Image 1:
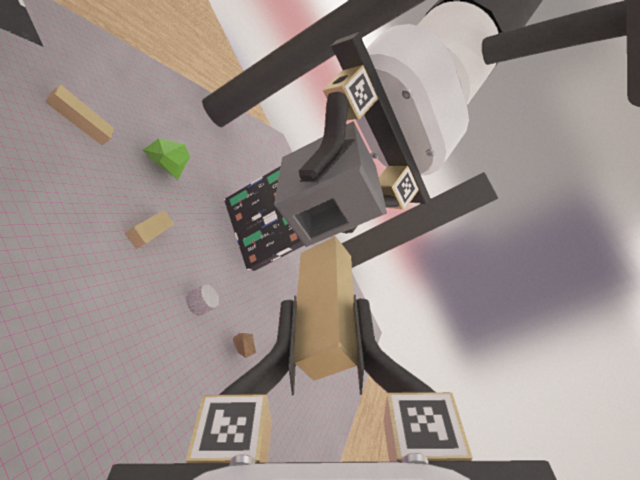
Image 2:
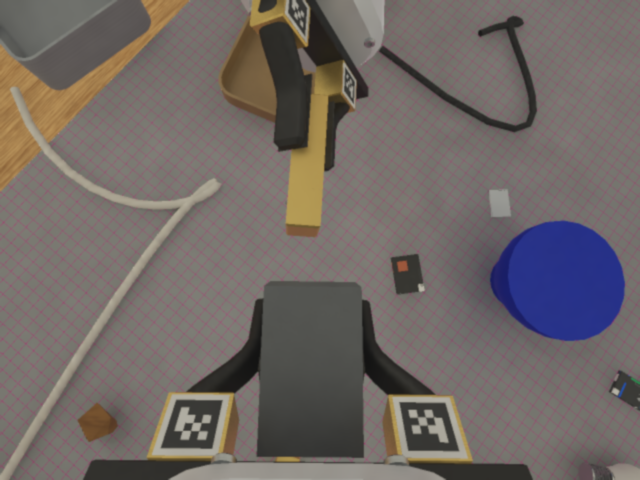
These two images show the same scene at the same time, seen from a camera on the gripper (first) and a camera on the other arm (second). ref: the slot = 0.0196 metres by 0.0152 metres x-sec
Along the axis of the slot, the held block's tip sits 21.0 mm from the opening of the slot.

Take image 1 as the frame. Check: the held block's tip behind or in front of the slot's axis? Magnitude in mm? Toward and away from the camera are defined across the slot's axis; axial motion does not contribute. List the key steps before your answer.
Image 1: tip at (325, 253), slot at (321, 219)
Image 2: tip at (302, 232), slot at (307, 289)
Let g be the gap along the axis, d the offset away from image 1's camera, and s the offset to the right in image 1
s ≈ 1.7 mm
In image 1 it looks 13.8 mm out along the axis: 0.6 g + 0.8 d - 0.01 s = 13.8
In image 2 it looks 21.0 mm out along the axis: 1.0 g - 0.04 d + 0.08 s = 21.0
Solving: g = 20.9 mm, d = 1.6 mm
Answer: 1.6 mm behind
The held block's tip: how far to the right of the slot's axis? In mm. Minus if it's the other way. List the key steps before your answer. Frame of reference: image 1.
Tip at (325, 253), slot at (321, 219)
Gap along the axis ≈ 21.0 mm
Pushed straight in, it lands at (325, 222)
Its miss has a component of 3.8 px to the right
Scale that way ≈ 2.2 px/mm
Offset = 3.8 / 2.2 = 1.7 mm
Answer: 1.7
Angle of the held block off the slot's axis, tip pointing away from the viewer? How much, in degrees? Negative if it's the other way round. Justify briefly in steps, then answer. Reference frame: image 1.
If it were straight, the held block would be seen about 42° from end-on
It's seen about 39° from end-on
Its tail end leans 42 - 39 = 3° toward the viewer, so its tip points away from the viewer
Answer: 3
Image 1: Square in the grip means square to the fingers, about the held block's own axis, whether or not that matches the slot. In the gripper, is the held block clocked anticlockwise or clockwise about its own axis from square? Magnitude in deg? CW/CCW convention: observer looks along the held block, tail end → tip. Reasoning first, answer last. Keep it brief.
Across its tip, its midline runs from (310, 260) to (341, 245)
Square in the fingers, that would run from (307, 253) to (344, 253)
So it's rolled about 31° anticlockwise
Answer: 31° anticlockwise
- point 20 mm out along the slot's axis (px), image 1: (321, 248)
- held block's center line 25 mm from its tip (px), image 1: (325, 297)
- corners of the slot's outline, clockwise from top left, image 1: (294, 216), (332, 198), (348, 223), (310, 239)
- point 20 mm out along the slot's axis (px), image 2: (308, 235)
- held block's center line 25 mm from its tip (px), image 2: (306, 169)
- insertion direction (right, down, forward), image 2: [-0.01, 0.97, -0.22]
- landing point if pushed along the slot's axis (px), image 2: (300, 288)
